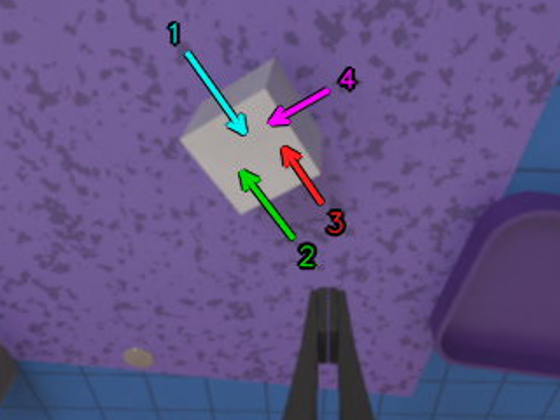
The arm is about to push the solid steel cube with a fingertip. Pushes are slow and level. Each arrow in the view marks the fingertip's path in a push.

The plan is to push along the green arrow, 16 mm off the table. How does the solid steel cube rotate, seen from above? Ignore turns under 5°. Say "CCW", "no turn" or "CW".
CW
